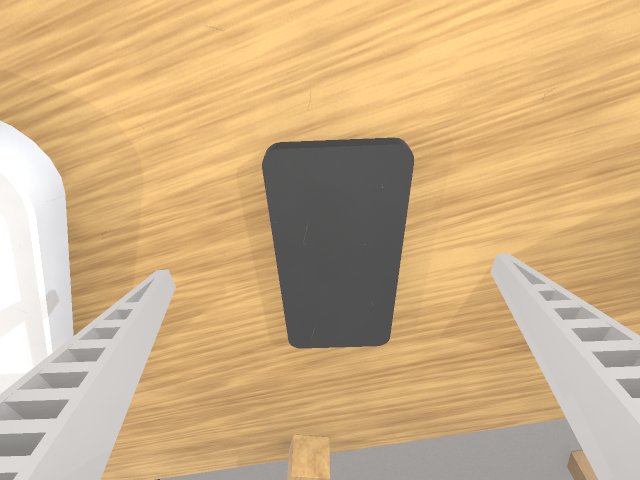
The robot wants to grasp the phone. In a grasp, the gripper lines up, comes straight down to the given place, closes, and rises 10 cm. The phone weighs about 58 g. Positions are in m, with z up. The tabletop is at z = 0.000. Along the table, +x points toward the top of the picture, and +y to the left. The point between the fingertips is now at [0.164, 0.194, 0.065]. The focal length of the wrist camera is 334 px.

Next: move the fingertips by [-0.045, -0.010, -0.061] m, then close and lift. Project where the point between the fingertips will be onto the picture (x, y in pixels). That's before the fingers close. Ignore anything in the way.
[344, 258]

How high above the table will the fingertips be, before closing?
0.004 m

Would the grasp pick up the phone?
Yes.
